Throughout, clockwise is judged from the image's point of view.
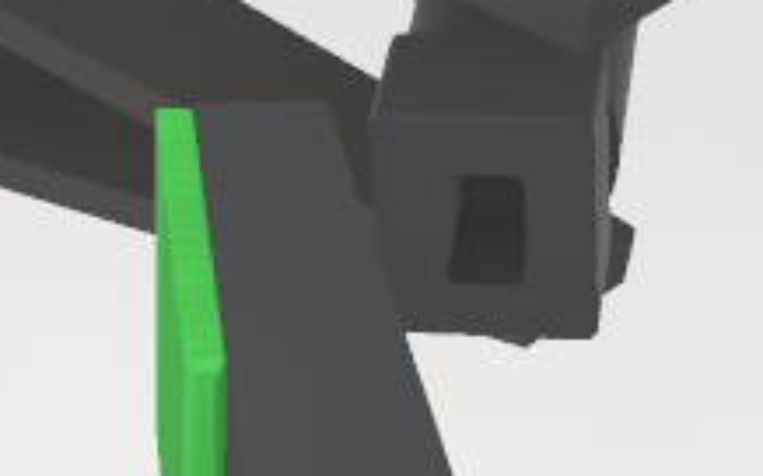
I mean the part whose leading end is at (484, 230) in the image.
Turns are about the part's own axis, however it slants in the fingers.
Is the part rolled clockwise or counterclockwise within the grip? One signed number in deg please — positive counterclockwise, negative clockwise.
10

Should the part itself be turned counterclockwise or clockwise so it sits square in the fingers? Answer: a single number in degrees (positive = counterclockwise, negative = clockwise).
-10
